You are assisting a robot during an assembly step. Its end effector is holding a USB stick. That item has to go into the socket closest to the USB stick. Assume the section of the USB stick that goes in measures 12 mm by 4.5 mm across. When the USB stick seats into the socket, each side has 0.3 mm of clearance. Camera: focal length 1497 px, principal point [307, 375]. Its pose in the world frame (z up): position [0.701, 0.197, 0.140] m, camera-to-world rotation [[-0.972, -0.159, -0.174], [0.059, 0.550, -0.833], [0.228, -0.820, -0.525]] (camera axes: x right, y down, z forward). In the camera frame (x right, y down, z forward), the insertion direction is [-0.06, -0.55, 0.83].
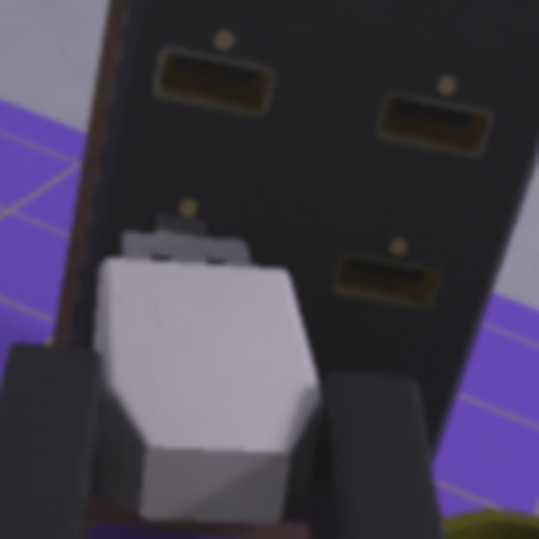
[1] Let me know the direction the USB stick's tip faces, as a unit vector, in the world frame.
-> [0.05, -1.00, -0.08]

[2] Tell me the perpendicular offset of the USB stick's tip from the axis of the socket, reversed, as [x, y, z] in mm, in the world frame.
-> [-2.9, 0.0, 3.0]

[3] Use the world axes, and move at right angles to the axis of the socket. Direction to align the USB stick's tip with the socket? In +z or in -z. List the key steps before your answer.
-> Move right ≈ 3.4 mm, along [-0.98, 0.00, 0.19]
Move away from the camera ≈ -2.4 mm, along [-0.19, 0.00, -0.98]
z: 3.4 × 0.19 + -2.4 × -0.98 = 3.0 mm
Answer: +z

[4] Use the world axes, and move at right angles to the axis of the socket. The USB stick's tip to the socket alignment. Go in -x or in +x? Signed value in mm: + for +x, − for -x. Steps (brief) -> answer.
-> Move right ≈ 3.4 mm, along [-0.98, 0.00, 0.19]
Move away from the camera ≈ -2.4 mm, along [-0.19, 0.00, -0.98]
x: 3.4 × -0.98 + -2.4 × -0.19 = -2.9 mm
Answer: -2.9

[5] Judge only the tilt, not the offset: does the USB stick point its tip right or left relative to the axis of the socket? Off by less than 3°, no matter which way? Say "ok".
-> Left

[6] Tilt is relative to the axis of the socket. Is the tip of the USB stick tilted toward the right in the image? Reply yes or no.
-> no

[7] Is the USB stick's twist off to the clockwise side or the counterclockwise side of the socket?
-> counterclockwise

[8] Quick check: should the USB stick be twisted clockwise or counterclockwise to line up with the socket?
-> clockwise

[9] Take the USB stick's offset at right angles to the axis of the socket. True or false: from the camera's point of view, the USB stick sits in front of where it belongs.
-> False

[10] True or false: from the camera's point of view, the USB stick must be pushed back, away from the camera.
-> False

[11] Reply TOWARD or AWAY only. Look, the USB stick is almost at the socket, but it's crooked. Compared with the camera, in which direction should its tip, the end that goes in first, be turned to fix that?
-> TOWARD

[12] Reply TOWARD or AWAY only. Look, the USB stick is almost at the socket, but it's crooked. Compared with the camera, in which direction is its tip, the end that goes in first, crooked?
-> AWAY
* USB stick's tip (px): [182, 256]
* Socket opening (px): [214, 82]
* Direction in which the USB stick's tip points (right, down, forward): [-0.13, -0.49, 0.86]
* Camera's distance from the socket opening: 18.2 cm
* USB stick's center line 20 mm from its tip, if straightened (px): [180, 367]
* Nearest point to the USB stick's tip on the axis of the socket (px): [217, 235]
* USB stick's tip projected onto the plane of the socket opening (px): [186, 100]
